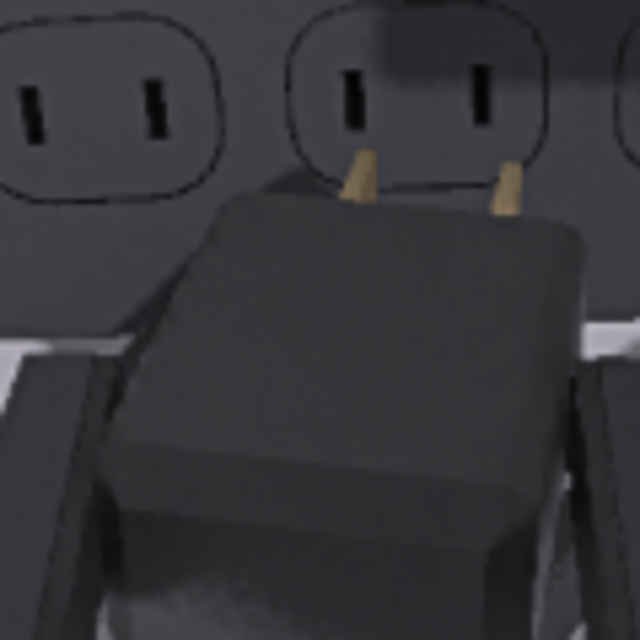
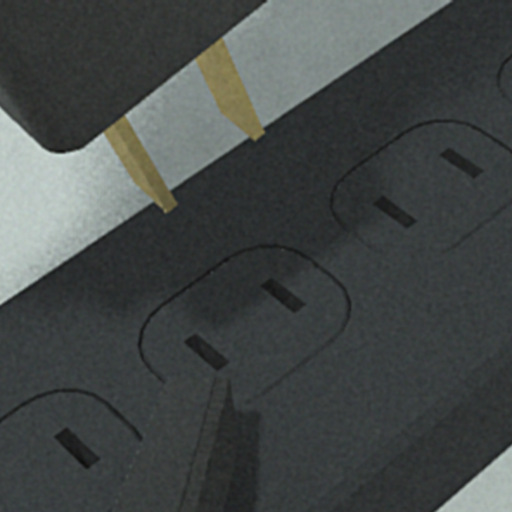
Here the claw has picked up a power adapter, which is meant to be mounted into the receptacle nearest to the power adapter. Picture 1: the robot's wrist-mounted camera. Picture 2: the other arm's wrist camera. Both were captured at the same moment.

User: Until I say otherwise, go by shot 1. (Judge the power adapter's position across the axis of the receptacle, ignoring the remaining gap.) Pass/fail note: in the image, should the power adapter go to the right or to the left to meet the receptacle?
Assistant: To the left
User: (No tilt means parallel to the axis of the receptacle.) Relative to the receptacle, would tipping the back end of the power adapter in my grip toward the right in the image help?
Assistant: Yes
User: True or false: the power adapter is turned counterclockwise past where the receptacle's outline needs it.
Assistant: False
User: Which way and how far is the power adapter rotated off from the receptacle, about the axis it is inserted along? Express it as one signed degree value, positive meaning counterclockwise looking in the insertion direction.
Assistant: -3°
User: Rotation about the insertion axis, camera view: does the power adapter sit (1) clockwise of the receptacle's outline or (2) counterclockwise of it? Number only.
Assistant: 1
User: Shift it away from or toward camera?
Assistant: Away
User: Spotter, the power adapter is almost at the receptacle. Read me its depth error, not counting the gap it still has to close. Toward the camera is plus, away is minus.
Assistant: +3 mm
